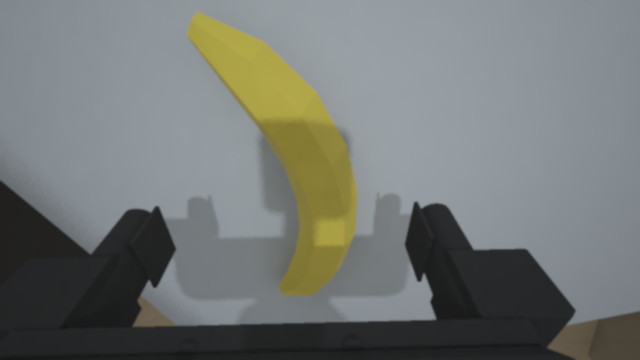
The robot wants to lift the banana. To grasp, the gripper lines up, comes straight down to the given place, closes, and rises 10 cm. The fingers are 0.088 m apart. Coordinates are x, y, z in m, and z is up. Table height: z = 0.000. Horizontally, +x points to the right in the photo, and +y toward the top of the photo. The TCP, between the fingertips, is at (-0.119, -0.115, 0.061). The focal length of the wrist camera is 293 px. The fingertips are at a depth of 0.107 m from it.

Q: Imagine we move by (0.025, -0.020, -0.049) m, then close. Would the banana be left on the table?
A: No

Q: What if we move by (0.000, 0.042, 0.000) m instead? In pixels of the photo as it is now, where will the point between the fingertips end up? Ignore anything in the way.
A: (280, 116)

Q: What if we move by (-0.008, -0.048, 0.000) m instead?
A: (278, 303)
